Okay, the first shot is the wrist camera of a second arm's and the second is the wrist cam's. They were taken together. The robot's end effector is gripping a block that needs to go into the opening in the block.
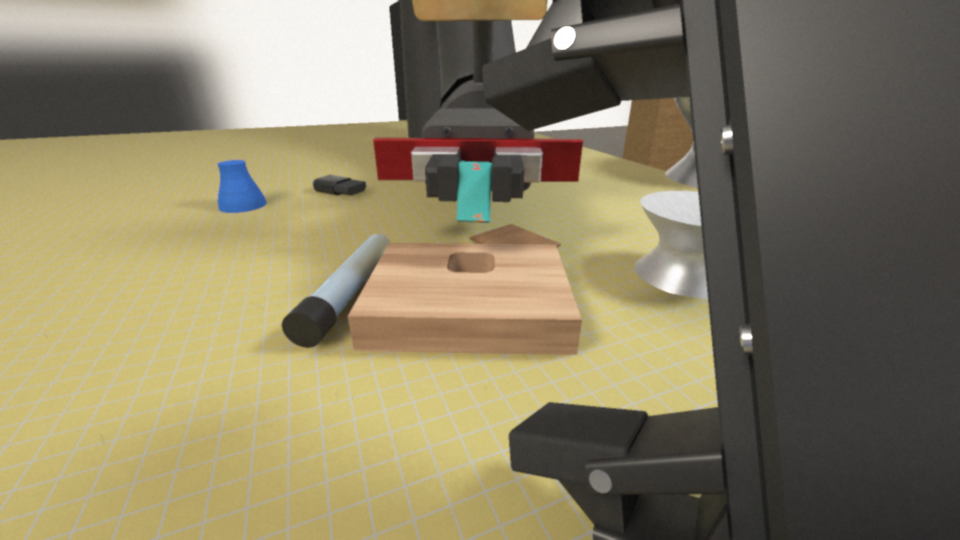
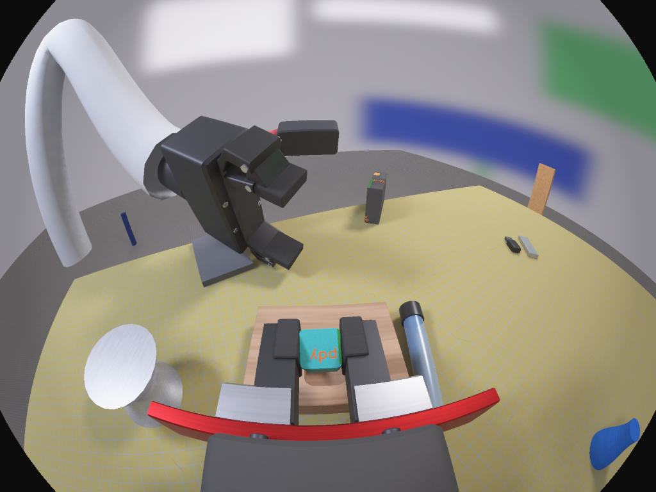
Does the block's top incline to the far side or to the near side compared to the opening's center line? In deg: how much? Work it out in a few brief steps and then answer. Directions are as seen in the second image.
If it were straight, the block would be seen about 30° from end-on
It's seen about 7° from end-on
Its top leans 30 - 7 = 23° to the near side, so its tip points to the far side
Answer: Near side, 23 deg
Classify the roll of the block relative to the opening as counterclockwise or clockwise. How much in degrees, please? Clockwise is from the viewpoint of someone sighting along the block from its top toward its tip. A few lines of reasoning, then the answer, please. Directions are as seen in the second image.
Across its tip, its midline runs from (306, 357) to (338, 355)
Matched to the opening, that would run from (306, 357) to (338, 355)
So it's rolled about 0°
Answer: 0 deg
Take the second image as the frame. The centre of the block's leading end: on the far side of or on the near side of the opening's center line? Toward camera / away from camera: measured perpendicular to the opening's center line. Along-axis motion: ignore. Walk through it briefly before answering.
The second image: tip at (322, 356), opening at (324, 367)
The first image: tip at (473, 221), opening at (471, 262)
Let g be the gap along the axis, d the offset away from the second image's camera, and s the offset to the right in the second image
s ≈ -1.1 mm
In the second image it looks 5.4 mm out along the axis: 0.45 g + 0.89 d + 0.01 s = 5.4
In the first image it looks 19.4 mm out along the axis: 0.9 g - 0.44 d + 0.03 s = 19.4
Solving: g = 19.7 mm, d = -3.9 mm
Answer: Near side
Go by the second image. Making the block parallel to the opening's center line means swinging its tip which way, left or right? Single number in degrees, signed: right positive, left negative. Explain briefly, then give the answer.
Tip at (322, 356)
20 mm back along its center line: (320, 351)
If it were straight, that would be at (321, 333)
The difference has a component of 1.1 px left
At about 2.47 px/mm, that's 1.1 / 2.47 = 0.4 mm
Its top leans asin(0.4 / 20) = 1° that way, so its tip points right
Answer: -1
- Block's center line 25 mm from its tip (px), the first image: (475, 169)
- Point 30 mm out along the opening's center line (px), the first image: (470, 203)
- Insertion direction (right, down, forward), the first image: [0.00, 0.89, 0.46]
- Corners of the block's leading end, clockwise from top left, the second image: (305, 341), (337, 340), (339, 371), (306, 372)
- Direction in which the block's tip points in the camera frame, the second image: [0.01, 0.56, 0.83]
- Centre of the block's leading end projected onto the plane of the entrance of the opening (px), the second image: (323, 373)
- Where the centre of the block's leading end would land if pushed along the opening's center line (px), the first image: (473, 258)
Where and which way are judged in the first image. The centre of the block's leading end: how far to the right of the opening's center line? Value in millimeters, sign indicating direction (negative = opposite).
1.3
